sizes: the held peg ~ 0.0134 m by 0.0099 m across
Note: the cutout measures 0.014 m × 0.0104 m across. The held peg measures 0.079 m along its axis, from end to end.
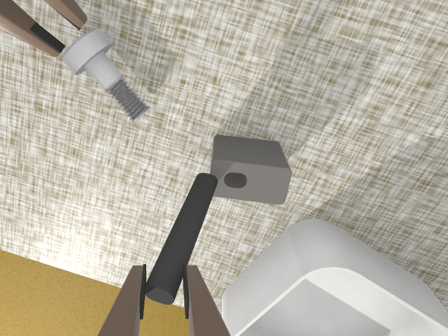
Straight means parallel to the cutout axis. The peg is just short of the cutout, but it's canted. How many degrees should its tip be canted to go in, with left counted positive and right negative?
+11.8°

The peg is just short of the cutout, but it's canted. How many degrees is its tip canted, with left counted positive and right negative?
-11.8°

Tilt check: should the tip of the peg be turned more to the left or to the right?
left

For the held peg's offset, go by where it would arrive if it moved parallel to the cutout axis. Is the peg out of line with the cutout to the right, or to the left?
left

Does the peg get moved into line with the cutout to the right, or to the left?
right

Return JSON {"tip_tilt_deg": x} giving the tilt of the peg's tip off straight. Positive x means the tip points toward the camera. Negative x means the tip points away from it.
{"tip_tilt_deg": 8.4}
